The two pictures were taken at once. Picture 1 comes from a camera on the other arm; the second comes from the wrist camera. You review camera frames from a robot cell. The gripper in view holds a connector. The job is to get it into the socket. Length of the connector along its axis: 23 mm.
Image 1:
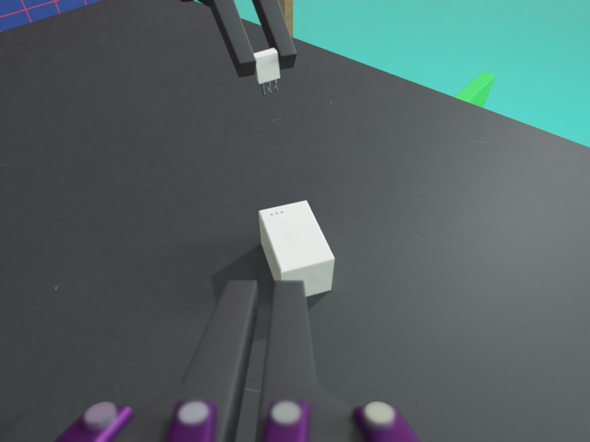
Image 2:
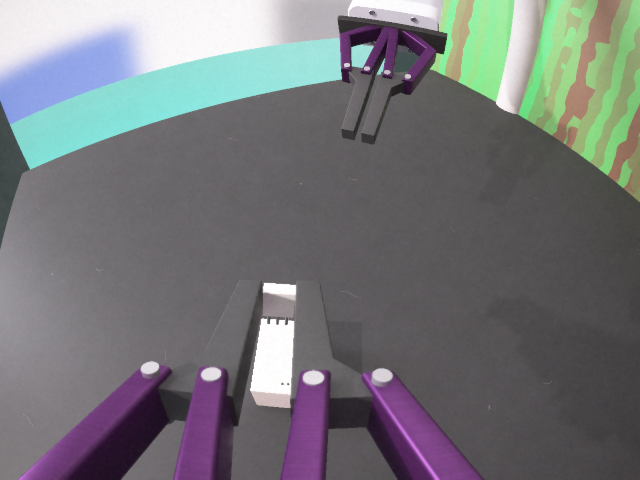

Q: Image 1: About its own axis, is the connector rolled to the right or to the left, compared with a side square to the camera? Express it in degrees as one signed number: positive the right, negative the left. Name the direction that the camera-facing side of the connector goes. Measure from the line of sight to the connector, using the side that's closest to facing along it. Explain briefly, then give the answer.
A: Across its tip, its midline runs from (262, 94) to (277, 89)
Square to the camera, that would run from (262, 93) to (277, 91)
So it's rolled about 15° to the right
=> 15
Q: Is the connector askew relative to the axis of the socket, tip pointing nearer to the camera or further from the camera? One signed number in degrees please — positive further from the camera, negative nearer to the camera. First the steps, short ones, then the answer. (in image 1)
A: Tip at (270, 92)
20 mm back along its center line: (265, 57)
If it were straight, that would be at (268, 55)
The difference has a component of 1.8 px nearer to the camera
At about 0.93 px/mm, that's 1.8 / 0.93 = 1.9 mm
Its top leans asin(1.9 / 20) = 5° that way, so its tip points further from the camera
=> 5
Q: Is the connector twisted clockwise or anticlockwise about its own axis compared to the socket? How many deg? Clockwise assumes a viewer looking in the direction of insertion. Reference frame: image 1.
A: Anticlockwise, 4°
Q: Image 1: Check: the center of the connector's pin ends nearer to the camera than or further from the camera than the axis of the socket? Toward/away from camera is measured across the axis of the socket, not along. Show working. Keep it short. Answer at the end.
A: Image 1: tip at (270, 92), socket at (276, 213)
Image 2: tip at (277, 323), socket at (288, 384)
Let g be the gap along the axis, d the offset away from image 1's camera, and s the offset to the right in image 1
s ≈ -0.9 mm
In image 1 it looks 64.4 mm out along the axis: 0.7 g + 0.71 d = 64.4
In image 2 it looks 24.7 mm out along the axis: 0.34 g - 0.84 d + 0.42 s = 24.7
Solving: g = 86.7 mm, d = 5.2 mm
=> Further
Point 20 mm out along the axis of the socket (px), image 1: (275, 191)
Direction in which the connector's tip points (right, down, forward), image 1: [0.06, 0.61, 0.79]
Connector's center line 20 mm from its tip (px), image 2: (279, 292)
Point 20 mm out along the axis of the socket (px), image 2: (286, 372)
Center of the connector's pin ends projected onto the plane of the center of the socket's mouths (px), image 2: (287, 391)
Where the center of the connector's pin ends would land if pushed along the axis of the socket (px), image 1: (275, 208)
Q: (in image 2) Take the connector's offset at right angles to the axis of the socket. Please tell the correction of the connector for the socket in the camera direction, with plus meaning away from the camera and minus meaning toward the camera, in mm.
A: +4.8 mm
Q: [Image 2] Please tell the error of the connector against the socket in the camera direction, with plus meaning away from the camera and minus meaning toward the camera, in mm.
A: -4.8 mm
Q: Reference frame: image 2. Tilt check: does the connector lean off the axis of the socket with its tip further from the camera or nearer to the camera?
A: Nearer
